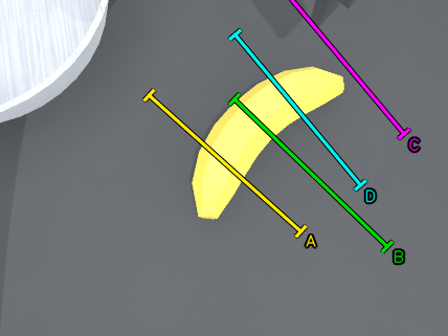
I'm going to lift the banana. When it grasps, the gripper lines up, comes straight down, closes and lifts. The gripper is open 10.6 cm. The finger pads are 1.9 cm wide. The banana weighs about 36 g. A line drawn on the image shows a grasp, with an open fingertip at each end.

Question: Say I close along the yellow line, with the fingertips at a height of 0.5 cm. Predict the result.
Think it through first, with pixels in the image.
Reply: Open fingertips: (149, 95) and (300, 231)
Way in: clear.
The fingers overlap it by 1.8 cm from their tips.
Width at the pads: 2.8 cm
Once gripped, the pads press on it about 5° from head-on.
Weight: about 36 g
Center of mass: (258, 125), 2.6 cm horizontally from the middle of where it's gripped
The pads can hold that.
Answer: It's held firmly, and lifts cleanly.
